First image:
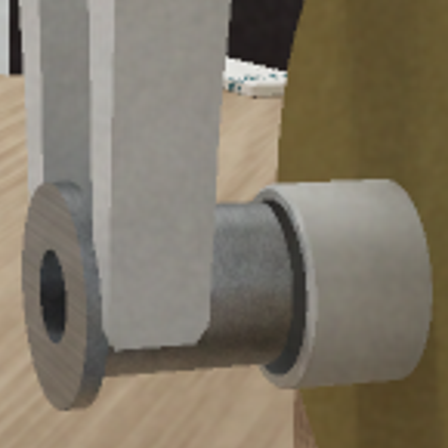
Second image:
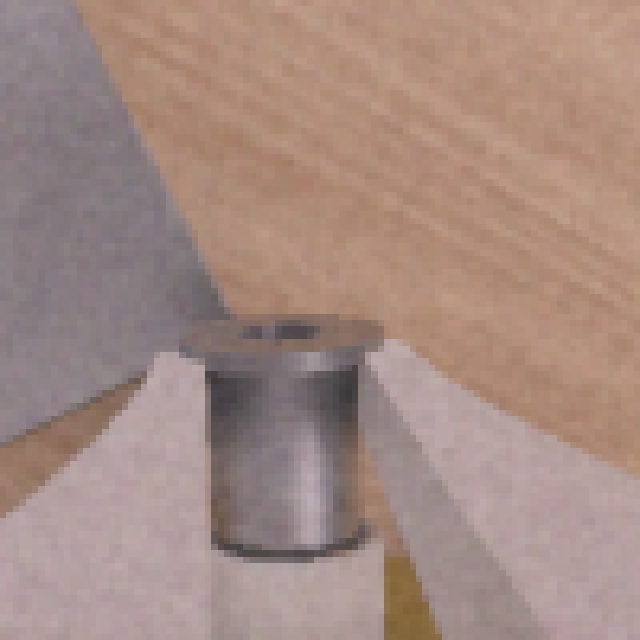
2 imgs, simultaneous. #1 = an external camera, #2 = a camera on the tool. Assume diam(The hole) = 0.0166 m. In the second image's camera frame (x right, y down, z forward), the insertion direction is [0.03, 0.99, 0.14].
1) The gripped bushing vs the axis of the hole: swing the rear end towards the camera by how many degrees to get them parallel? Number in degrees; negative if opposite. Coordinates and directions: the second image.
0.0

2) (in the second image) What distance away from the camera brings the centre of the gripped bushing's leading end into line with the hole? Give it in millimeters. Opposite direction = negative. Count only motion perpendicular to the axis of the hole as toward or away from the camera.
0.5

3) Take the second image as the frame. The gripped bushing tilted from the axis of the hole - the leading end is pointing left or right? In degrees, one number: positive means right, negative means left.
0.0
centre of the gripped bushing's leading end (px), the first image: (261, 282)
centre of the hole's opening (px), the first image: (273, 287)
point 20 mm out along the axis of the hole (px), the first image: (65, 301)
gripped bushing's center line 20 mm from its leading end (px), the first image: (53, 296)
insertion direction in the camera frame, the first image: [0.91, -0.07, 0.41]
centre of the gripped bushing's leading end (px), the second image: (288, 524)
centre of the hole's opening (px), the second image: (288, 532)
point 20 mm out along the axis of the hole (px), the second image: (280, 342)
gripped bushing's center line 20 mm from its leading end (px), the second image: (280, 332)
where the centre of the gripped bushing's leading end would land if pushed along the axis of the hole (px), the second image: (289, 534)
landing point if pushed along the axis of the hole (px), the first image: (273, 281)
